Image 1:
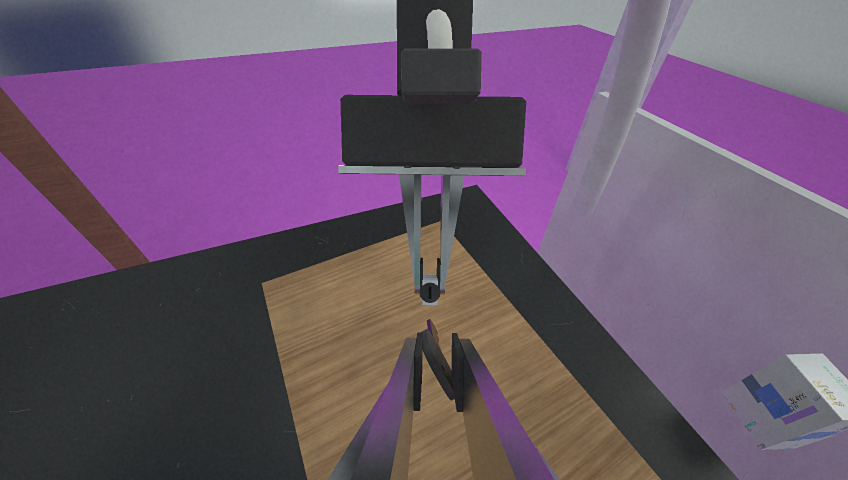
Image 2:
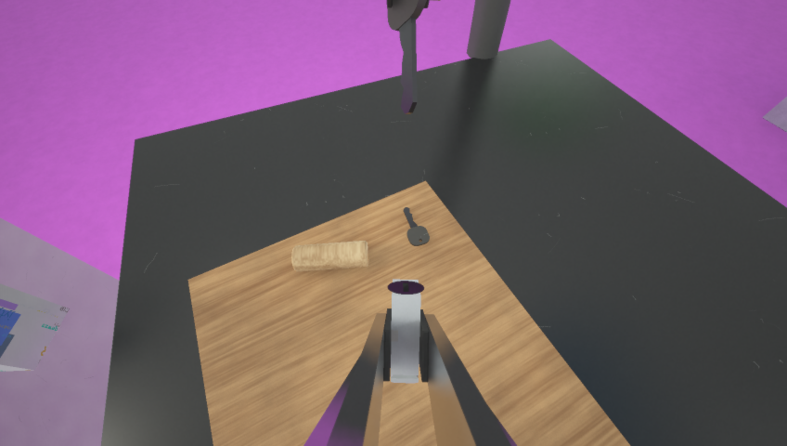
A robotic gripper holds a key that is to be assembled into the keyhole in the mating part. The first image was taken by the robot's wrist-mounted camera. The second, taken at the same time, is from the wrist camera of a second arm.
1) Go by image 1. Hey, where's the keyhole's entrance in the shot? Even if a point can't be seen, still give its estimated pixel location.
[430, 292]

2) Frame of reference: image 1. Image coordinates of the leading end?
[432, 325]

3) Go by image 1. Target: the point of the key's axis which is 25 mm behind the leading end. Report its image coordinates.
[435, 343]

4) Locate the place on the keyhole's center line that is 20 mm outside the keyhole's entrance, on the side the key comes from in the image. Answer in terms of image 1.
[430, 298]

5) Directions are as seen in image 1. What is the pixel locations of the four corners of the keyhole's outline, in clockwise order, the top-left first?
[428, 286], [431, 286], [431, 299], [428, 299]

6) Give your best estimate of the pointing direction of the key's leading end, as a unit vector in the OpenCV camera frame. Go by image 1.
[-0.03, -0.07, 1.00]

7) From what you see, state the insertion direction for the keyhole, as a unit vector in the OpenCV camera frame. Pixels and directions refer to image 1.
[0.00, -0.02, 1.00]

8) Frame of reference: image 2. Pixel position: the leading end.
[408, 113]

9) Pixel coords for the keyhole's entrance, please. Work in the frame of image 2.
[405, 287]

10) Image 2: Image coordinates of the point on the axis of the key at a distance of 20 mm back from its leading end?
[407, 57]

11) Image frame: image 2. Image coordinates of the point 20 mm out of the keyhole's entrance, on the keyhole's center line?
[406, 238]

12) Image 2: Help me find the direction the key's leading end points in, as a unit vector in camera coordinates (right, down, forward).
[0.03, 0.99, 0.12]

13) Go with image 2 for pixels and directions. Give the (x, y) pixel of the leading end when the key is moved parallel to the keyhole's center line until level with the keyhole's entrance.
[405, 283]

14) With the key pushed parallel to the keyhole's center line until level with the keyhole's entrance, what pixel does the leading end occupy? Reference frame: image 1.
[430, 298]

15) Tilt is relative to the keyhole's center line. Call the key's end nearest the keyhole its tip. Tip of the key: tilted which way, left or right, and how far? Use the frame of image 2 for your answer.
2° to the right

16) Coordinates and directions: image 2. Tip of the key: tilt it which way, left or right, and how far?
2° to the left

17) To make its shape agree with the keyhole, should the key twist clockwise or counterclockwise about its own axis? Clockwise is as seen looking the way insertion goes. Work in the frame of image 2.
clockwise

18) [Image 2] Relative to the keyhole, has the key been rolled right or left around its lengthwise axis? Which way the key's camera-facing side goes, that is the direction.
right

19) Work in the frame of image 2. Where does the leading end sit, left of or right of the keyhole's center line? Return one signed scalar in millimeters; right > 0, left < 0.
0

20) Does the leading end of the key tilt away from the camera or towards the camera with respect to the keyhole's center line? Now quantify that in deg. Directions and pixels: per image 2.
3° towards

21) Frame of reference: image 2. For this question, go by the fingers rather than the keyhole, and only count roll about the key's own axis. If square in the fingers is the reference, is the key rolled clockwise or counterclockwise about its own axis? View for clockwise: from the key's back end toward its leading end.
counterclockwise

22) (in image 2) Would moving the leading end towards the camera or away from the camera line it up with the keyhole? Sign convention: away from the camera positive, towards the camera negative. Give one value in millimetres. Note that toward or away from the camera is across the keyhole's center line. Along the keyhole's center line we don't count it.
-4

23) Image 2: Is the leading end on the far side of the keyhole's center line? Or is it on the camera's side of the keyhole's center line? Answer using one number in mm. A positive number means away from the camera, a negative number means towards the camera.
4
